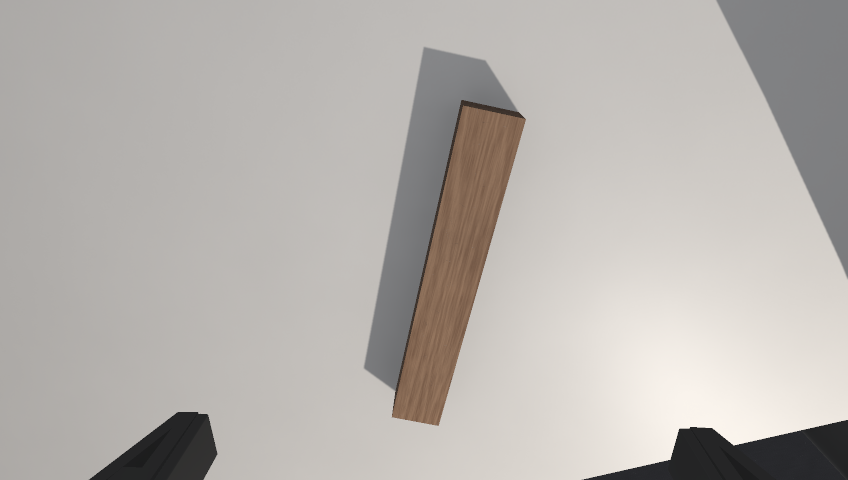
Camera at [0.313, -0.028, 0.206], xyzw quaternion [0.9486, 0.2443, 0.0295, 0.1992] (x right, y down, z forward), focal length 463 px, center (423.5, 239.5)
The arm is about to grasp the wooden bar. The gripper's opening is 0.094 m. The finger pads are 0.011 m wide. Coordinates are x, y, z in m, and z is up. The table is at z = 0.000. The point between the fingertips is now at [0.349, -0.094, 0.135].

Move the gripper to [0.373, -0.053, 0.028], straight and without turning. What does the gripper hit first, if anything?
Nothing

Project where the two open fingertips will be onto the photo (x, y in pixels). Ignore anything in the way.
[427, 180] and [668, 182]

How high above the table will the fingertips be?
0.028 m
